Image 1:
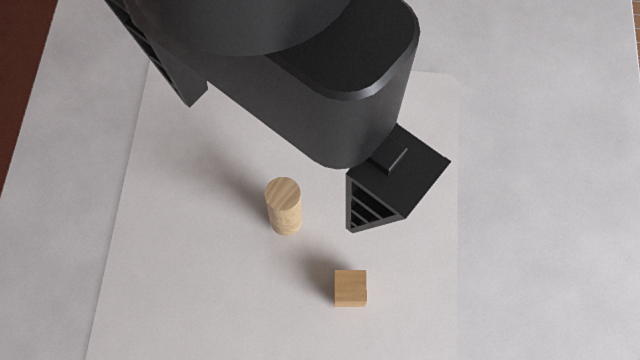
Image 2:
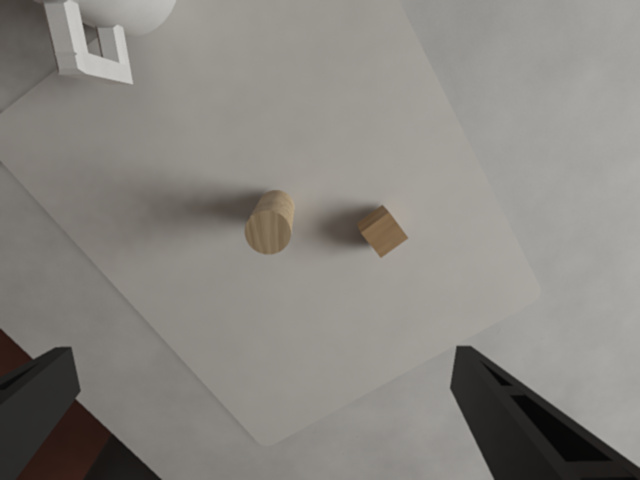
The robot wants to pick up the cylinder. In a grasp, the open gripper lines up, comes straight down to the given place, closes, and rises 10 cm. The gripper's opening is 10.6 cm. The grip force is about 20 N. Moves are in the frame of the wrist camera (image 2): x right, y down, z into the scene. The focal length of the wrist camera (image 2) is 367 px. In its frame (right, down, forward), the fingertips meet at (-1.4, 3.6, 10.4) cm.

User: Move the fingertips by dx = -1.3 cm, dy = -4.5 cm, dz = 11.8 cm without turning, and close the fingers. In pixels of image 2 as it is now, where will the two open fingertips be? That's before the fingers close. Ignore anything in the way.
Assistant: (186, 224) and (362, 226)

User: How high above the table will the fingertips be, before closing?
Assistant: 3.1 cm

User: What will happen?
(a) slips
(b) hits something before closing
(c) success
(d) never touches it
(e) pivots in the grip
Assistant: c
